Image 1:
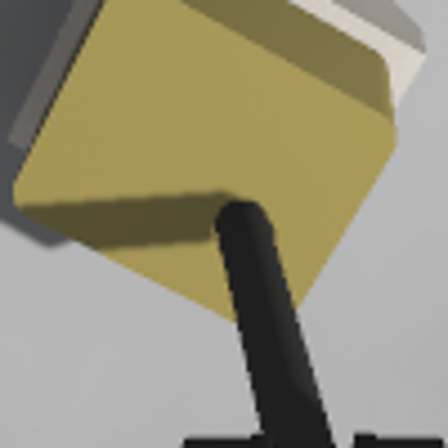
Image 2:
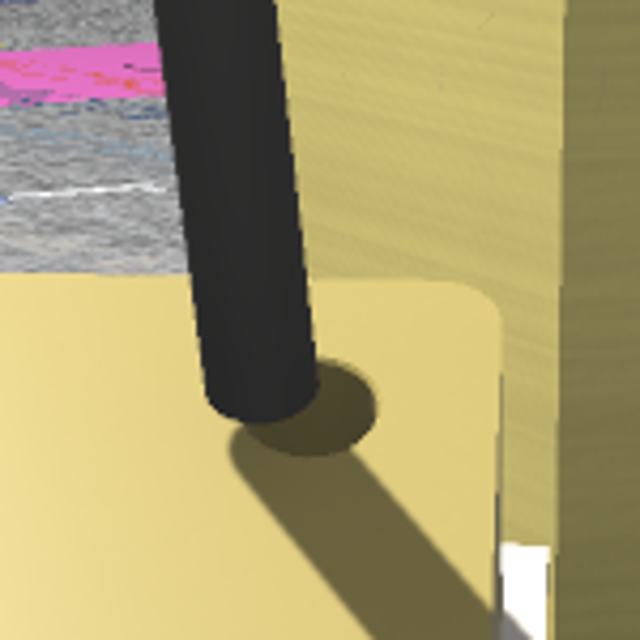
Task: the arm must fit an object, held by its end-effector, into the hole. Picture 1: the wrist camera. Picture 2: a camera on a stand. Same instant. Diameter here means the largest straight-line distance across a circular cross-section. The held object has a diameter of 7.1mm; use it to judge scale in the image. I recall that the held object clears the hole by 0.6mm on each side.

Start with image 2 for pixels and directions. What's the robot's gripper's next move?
Tilt the object's rear end 3° right and 7° to the near side, pivoting on its tip. Shift the object 2.9 mm right and 1.3 mm to the far side. Then push it straight in.
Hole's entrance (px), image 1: [243, 237]
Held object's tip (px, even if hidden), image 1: [241, 222]
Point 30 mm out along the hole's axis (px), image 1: [234, 333]
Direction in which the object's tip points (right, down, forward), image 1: [-0.13, -0.52, 0.84]
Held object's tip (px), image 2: [262, 393]
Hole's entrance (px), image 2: [310, 406]
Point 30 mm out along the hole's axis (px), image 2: [294, 51]
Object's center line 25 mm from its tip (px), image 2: [222, 67]
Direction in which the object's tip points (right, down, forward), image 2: [0.20, 0.79, 0.57]
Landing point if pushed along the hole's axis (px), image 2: [264, 423]
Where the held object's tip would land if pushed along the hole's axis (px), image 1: [242, 215]

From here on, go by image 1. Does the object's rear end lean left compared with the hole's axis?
No

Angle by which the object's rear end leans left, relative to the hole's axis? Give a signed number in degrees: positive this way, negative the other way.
-7

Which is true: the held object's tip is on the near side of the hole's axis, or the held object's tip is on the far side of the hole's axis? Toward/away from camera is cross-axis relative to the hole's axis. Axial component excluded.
Near side

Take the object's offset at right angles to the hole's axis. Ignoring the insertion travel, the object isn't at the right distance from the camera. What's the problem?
It's too close to the camera.
